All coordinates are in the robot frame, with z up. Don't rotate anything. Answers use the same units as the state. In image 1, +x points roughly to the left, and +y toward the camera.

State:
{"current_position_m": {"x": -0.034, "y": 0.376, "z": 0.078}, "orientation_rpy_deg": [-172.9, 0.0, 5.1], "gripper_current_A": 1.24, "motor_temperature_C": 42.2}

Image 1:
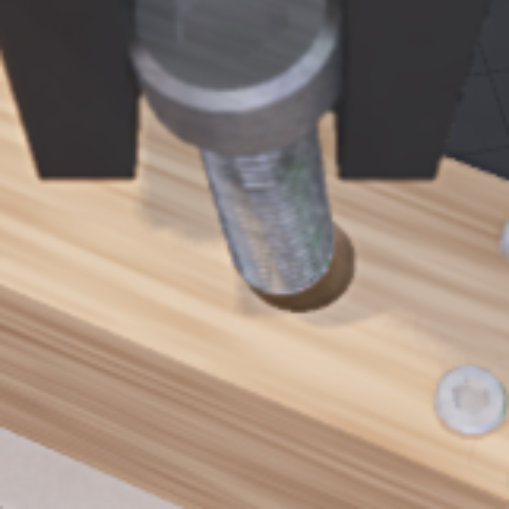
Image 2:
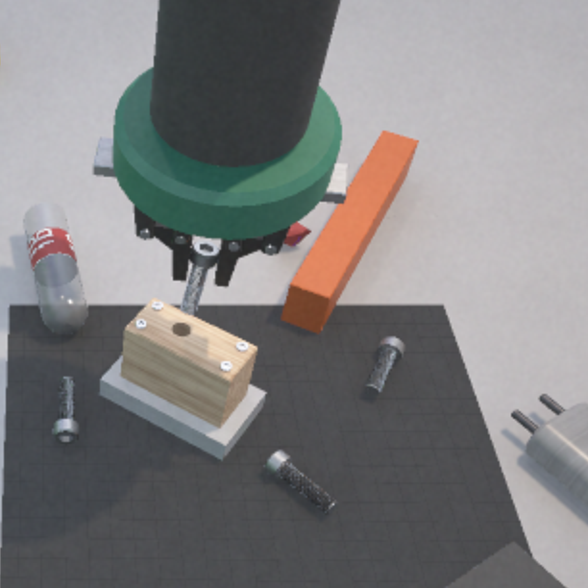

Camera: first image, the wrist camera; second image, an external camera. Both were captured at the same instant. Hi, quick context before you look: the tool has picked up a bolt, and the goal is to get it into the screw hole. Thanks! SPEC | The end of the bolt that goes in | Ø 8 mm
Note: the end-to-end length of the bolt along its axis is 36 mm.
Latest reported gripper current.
1.24 A
